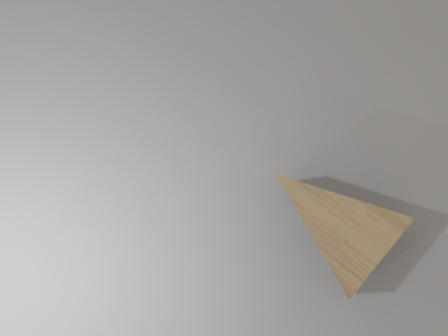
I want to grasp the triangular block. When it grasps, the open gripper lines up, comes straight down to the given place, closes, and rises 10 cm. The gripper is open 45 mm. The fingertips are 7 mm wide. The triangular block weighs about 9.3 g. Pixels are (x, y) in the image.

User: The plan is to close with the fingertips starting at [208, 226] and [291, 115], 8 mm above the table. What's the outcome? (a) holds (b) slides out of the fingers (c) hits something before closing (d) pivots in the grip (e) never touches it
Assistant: e
